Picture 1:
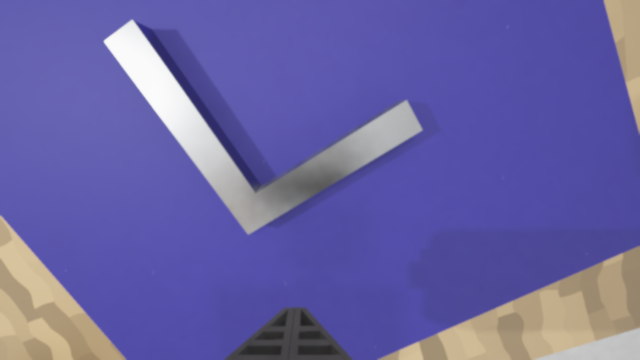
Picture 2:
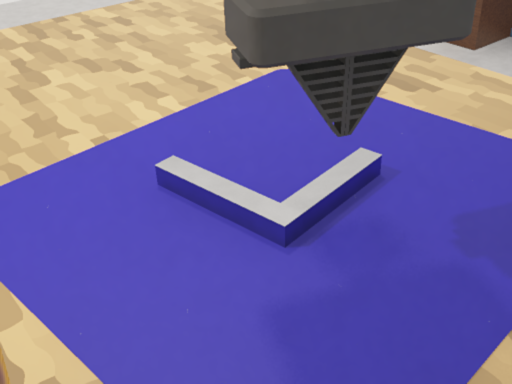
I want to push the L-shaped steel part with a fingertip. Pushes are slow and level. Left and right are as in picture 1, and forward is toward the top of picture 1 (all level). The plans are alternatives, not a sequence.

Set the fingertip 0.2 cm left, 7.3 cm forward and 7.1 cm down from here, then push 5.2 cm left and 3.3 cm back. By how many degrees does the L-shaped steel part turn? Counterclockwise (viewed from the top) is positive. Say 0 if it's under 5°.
0

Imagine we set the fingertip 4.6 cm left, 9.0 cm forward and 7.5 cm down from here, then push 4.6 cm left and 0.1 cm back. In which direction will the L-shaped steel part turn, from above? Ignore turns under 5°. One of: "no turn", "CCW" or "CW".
CCW
